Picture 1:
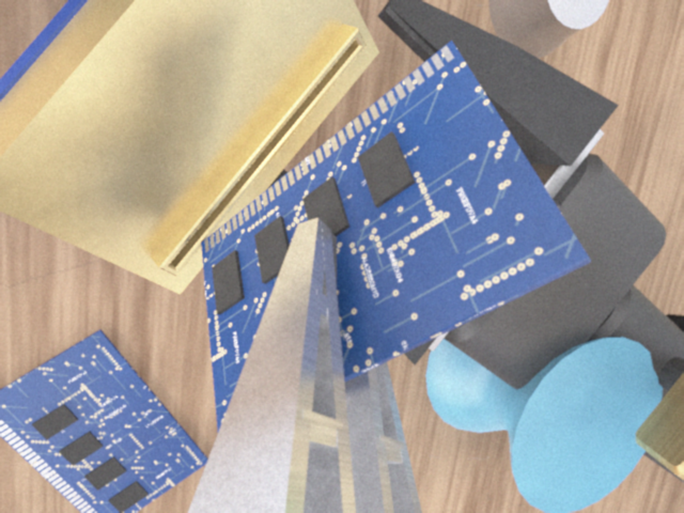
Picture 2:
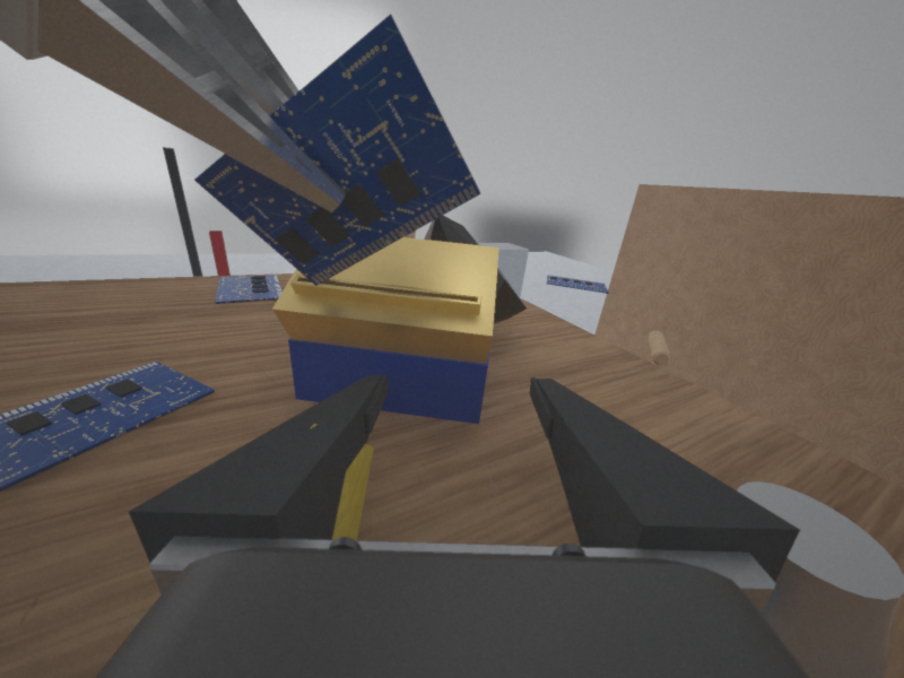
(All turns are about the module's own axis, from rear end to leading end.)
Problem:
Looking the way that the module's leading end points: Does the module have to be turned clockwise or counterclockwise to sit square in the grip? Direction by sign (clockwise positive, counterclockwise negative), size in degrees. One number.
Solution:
10
